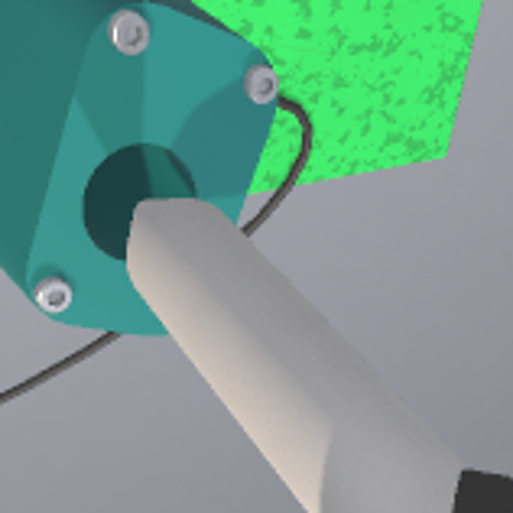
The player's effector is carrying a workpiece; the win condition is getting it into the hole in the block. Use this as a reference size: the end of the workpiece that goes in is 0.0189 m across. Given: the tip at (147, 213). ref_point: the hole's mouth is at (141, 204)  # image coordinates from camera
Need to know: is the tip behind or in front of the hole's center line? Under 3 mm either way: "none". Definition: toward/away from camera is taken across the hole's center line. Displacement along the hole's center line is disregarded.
none
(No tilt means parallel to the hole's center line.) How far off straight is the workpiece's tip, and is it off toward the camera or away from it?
8°, away from the camera
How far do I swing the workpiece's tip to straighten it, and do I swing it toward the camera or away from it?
8°, toward the camera
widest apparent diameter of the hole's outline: 122 px
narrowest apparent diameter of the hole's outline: 110 px
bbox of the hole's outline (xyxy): [82, 143, 196, 262]
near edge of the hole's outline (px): (98, 165)
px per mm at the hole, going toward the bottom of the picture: 5.8
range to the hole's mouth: 20.9 cm
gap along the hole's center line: 4.1 mm
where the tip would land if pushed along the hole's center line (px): (136, 202)
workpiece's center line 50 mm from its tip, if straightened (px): (312, 362)
